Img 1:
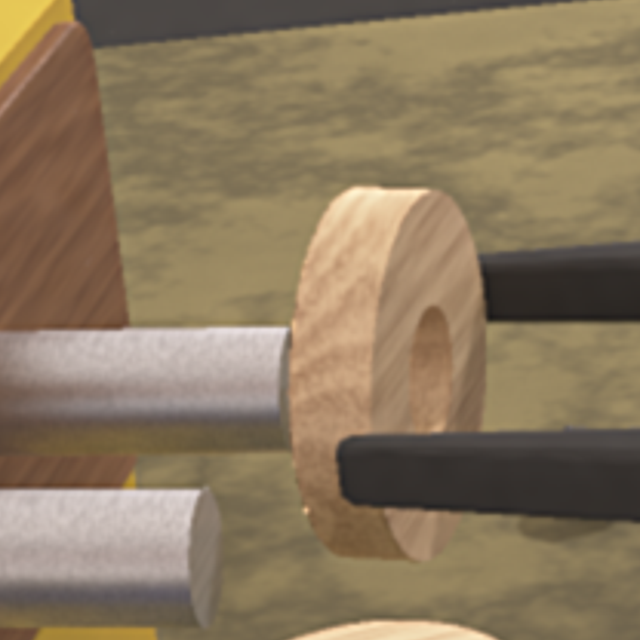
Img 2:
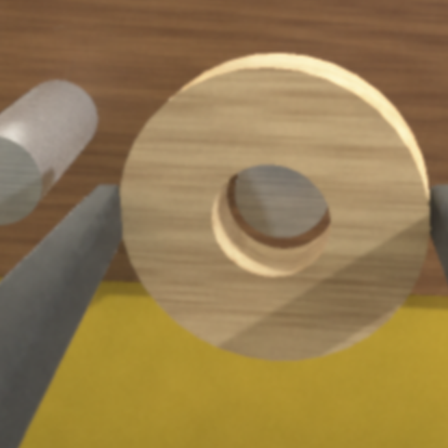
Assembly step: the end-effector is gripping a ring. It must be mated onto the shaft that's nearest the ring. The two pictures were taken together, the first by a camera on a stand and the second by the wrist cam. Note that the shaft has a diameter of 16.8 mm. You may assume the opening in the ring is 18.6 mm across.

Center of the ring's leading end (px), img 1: [351, 373]
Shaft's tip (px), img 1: [293, 390]
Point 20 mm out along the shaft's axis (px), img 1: [442, 388]
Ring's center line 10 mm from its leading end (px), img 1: [424, 375]
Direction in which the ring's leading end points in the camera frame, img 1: [-0.93, -0.04, 0.35]
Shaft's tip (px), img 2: [282, 193]
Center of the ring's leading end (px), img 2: [281, 197]
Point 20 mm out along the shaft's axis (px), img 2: [280, 238]
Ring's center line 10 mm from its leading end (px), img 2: [272, 219]
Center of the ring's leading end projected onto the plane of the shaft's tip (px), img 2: [282, 181]
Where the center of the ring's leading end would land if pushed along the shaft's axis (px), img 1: [291, 374]

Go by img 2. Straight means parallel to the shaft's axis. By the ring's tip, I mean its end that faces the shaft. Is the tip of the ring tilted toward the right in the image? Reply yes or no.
yes

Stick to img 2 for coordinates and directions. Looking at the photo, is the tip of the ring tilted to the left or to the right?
To the right.

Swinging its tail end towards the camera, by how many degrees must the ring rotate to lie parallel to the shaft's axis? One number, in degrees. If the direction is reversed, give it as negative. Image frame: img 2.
0

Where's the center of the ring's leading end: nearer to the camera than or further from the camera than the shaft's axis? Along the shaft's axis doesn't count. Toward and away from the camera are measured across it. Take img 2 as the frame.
Nearer

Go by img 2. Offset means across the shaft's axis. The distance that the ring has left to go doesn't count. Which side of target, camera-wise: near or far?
Near.
